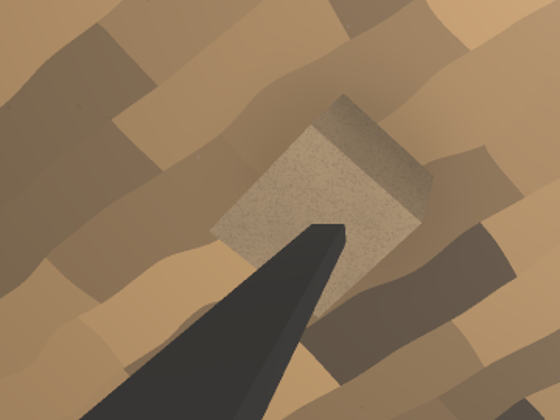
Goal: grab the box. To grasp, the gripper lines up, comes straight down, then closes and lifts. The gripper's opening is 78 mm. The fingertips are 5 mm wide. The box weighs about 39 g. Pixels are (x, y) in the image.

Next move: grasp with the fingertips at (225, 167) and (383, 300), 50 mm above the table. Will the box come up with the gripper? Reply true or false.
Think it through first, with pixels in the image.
Way in: clear.
Between the pads: nothing. They close 4 mm short of it.
Answer: false
